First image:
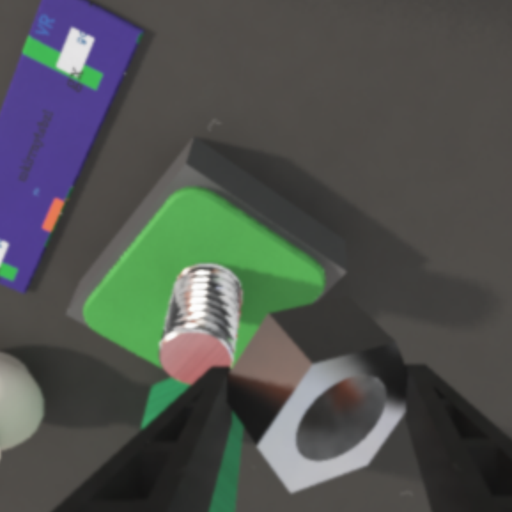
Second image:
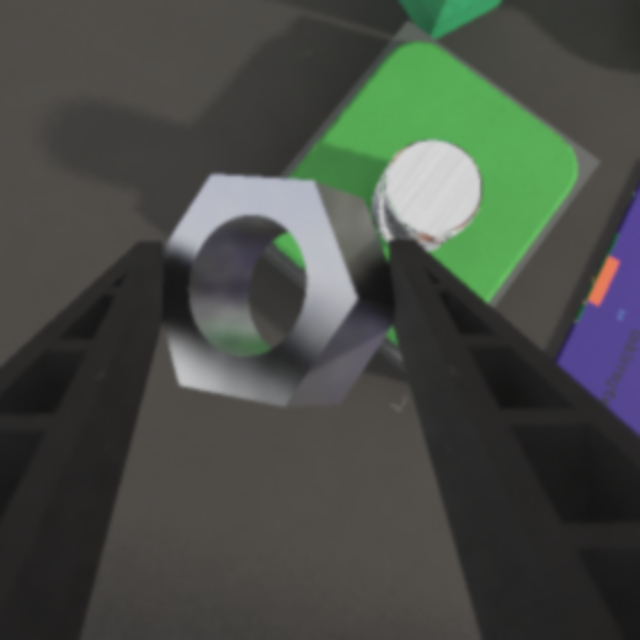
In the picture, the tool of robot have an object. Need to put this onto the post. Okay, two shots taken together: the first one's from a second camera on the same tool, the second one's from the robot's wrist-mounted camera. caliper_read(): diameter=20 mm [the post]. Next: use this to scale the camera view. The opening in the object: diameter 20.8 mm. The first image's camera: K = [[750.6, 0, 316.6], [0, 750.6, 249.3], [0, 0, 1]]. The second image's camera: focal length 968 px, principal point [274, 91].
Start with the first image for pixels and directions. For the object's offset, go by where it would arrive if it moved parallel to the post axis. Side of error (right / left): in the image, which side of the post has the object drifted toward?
Right

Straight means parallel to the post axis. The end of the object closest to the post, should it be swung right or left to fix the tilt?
It should be swung right.

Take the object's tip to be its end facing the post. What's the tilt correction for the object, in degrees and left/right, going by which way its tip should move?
30° right

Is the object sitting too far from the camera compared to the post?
No

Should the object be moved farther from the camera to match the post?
Yes
